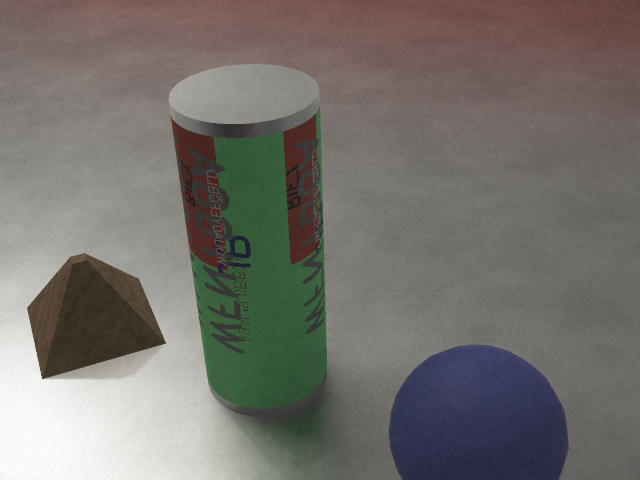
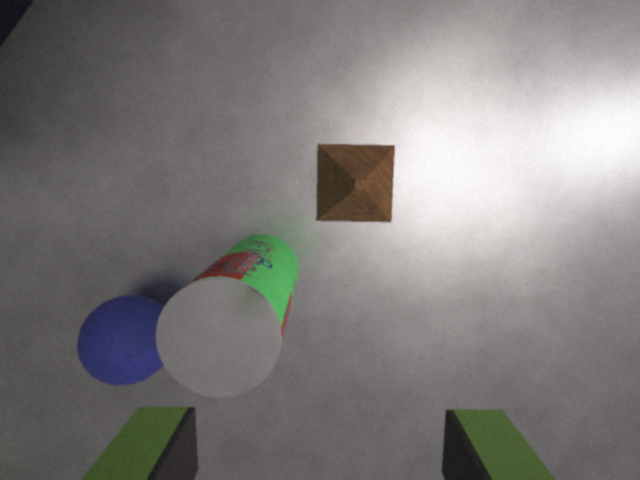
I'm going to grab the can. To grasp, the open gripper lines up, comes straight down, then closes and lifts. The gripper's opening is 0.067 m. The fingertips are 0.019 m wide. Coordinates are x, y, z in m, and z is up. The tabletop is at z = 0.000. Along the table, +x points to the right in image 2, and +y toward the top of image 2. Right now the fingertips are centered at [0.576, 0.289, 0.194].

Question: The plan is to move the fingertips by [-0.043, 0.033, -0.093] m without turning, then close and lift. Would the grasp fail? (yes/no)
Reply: yes

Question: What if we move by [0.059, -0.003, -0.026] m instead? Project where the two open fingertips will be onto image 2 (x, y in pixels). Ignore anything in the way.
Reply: [396, 397] and [594, 399]

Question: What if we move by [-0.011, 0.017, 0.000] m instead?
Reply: [153, 380] and [405, 382]
